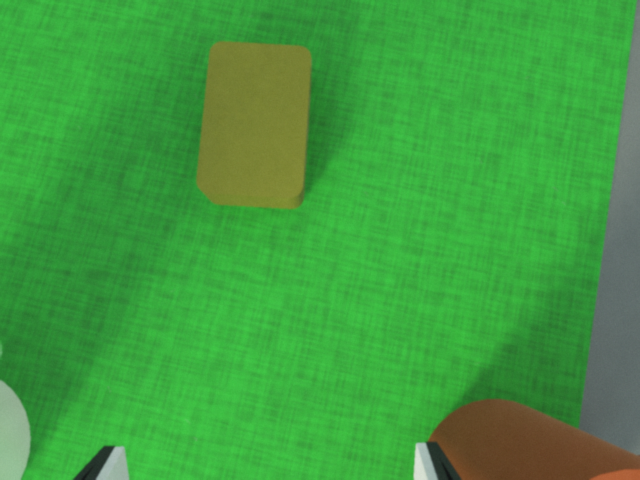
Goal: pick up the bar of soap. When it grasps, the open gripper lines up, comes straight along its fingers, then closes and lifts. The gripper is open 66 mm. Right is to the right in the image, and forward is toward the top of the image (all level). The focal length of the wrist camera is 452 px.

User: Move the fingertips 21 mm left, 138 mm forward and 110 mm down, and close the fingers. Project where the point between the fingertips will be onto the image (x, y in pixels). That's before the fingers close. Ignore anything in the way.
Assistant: (254, 108)

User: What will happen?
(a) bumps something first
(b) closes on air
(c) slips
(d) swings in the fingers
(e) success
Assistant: e
